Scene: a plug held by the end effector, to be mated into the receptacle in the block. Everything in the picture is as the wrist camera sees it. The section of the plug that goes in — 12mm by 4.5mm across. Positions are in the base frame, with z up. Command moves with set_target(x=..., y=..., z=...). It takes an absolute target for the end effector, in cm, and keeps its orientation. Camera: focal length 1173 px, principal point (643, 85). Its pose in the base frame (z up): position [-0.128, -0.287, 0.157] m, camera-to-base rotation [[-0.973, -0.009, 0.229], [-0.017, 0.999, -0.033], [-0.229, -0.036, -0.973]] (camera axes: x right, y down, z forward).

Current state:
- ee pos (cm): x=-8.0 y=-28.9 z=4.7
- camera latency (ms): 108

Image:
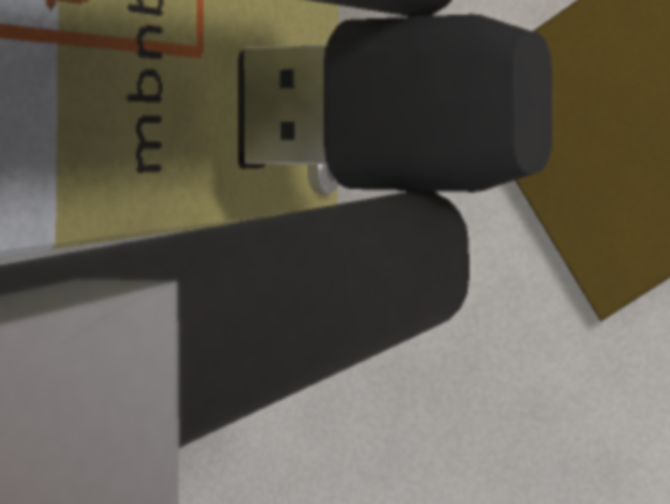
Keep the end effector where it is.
set_target(x=-8.0, y=-28.9, z=4.7)
